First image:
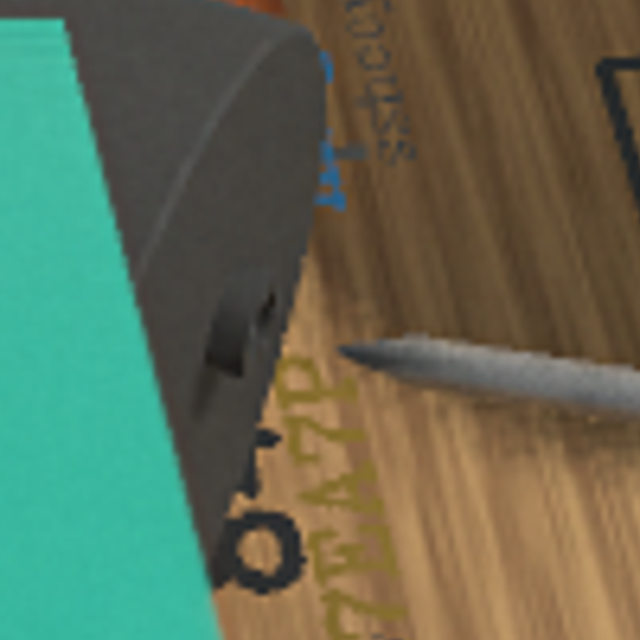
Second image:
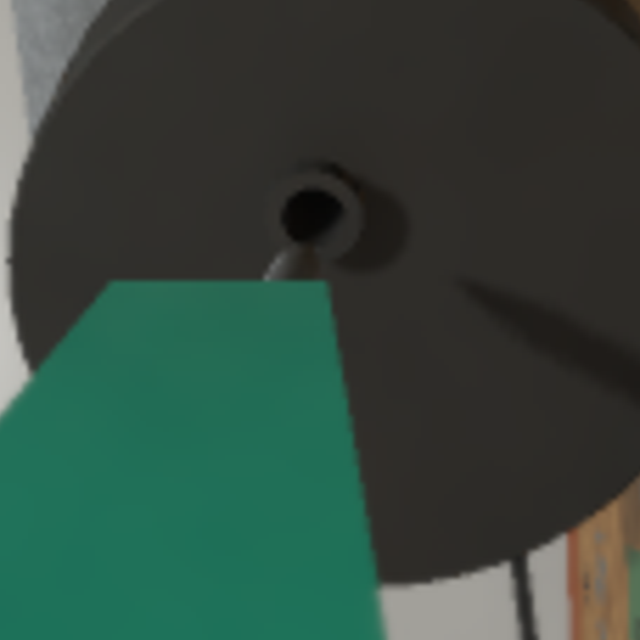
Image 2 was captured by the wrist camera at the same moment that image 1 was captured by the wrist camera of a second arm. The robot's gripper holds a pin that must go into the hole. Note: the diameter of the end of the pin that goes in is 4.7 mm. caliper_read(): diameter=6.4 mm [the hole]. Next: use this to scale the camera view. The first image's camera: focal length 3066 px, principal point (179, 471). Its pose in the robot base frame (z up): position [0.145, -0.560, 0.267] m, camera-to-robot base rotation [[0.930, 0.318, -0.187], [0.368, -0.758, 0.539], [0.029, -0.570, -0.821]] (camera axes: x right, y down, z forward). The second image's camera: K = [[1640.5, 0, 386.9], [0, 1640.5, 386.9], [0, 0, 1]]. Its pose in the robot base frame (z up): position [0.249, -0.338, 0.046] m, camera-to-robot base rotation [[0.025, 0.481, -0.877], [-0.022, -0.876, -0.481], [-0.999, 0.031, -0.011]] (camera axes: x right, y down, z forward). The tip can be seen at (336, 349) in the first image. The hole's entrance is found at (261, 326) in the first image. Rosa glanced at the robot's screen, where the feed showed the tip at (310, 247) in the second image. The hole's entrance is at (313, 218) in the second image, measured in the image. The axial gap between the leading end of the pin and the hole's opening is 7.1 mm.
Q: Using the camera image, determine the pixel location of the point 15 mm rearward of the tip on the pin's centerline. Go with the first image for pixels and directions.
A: (502, 376)

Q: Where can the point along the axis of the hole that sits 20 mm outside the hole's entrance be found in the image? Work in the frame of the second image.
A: (310, 305)

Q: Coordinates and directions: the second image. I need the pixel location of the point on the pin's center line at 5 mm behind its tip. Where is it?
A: (300, 265)

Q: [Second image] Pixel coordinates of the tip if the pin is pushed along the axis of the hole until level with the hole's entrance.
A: (311, 218)

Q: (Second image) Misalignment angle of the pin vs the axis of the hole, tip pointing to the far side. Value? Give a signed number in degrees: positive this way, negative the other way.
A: 3

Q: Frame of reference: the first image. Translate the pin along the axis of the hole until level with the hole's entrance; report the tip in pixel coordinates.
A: (261, 325)

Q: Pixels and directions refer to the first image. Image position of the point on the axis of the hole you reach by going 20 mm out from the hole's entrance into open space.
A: (475, 397)
